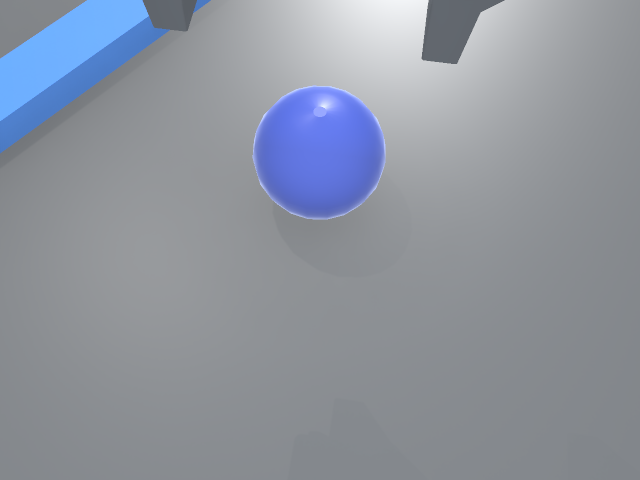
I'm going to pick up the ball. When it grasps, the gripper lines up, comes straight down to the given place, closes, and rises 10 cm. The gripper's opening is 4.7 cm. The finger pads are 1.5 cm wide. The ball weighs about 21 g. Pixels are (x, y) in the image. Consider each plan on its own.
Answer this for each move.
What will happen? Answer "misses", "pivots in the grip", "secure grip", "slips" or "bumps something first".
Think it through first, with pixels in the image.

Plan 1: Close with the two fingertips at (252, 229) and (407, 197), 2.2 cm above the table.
Way in: clear.
The fingers overlap it by 1.2 cm from their tips.
They meet a corner or a slope.
That's too steep for friction to hold.
Answer: slips

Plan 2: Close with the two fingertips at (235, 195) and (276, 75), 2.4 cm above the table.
Way in: clear.
The fingers overlap it by 1.3 cm from their tips.
They meet a corner or a slope.
That's too steep for friction to hold.
Answer: slips
